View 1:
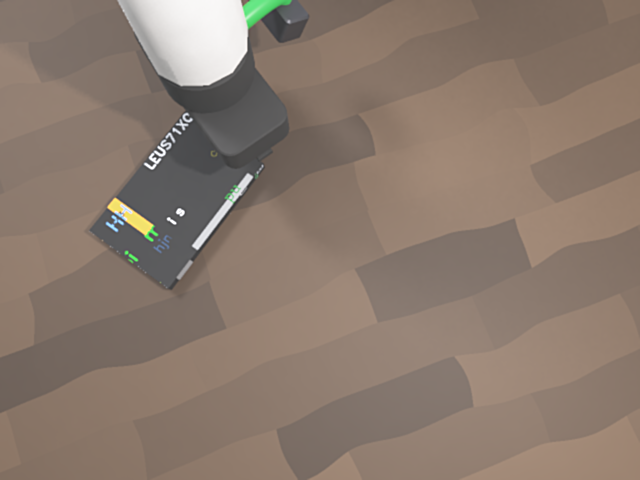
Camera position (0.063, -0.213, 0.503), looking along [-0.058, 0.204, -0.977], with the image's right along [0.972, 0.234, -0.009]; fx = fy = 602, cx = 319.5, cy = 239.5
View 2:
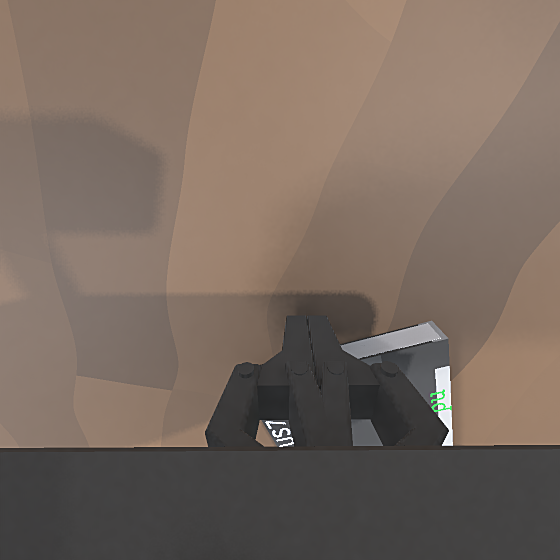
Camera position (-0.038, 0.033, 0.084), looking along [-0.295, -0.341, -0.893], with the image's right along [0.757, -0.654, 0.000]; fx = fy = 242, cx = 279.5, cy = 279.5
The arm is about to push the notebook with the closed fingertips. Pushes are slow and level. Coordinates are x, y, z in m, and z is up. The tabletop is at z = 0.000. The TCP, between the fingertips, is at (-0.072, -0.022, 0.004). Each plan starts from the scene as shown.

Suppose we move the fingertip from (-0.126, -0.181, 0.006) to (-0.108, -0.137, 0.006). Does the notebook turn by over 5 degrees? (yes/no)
no

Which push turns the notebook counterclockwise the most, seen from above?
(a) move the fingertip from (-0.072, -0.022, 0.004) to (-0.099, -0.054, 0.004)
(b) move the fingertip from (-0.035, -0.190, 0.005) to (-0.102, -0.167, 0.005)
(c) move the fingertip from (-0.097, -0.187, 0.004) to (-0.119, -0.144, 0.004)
(a)

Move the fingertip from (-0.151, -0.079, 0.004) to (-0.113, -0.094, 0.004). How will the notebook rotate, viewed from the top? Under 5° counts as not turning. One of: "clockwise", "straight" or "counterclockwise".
straight
